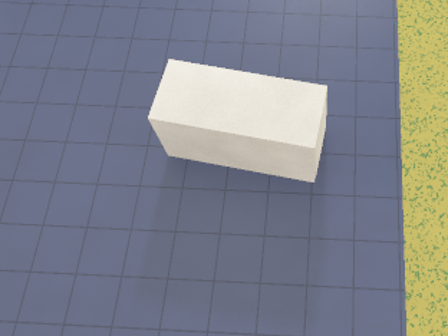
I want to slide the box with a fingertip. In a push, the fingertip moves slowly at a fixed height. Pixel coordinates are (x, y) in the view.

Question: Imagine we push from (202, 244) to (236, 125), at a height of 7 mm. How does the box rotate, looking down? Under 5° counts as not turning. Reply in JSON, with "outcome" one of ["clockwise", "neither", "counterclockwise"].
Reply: {"outcome": "clockwise"}
